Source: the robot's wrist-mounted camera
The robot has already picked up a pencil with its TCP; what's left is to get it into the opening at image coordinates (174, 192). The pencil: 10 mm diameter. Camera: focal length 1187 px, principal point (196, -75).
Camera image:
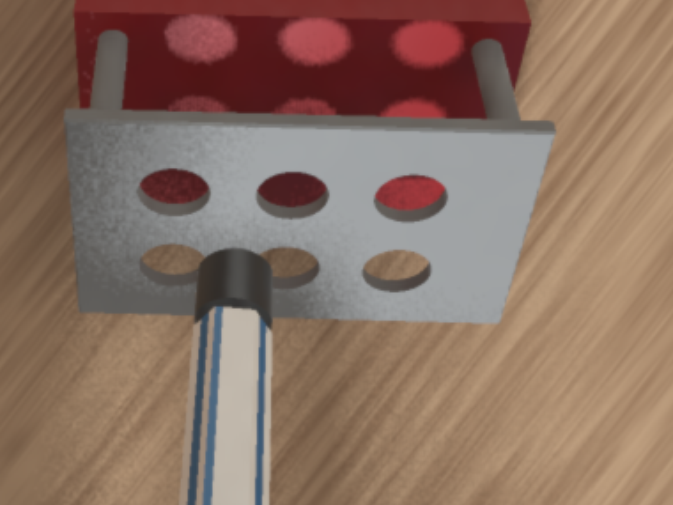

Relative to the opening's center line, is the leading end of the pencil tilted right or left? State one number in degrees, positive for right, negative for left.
3
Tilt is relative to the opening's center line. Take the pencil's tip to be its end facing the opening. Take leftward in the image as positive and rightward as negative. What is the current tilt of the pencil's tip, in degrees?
-3°
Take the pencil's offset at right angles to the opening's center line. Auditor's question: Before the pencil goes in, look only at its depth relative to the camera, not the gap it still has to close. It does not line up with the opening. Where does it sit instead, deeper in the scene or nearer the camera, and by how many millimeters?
Nearer the camera, 15 mm
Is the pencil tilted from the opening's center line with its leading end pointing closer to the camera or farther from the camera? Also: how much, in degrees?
farther, 3°
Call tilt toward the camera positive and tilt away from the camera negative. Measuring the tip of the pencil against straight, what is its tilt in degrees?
-3°
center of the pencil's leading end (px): (235, 267)
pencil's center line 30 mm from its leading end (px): (225, 482)
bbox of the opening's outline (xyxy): [137, 168, 210, 216]
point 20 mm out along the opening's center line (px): (169, 302)
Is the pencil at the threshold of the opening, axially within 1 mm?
no
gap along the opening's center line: 25 mm
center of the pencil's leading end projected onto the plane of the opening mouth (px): (234, 129)
